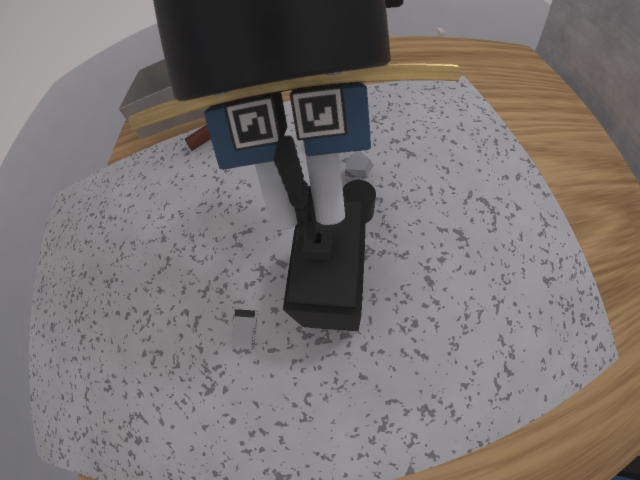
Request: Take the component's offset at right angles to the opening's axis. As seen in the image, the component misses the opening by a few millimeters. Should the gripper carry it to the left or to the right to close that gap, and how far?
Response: To the right, 1.9 mm
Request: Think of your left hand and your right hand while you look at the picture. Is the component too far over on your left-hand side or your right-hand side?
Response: It's too far over on the left-hand side.
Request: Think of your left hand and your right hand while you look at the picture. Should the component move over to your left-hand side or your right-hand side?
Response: It should move over to the right-hand side.
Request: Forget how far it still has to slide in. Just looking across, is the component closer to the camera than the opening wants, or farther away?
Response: closer
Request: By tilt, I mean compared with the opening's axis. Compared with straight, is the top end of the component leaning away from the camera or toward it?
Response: Toward
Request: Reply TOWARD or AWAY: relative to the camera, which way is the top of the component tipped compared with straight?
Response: TOWARD
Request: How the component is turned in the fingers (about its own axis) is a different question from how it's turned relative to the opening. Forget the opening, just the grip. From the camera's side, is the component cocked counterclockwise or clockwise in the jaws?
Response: clockwise
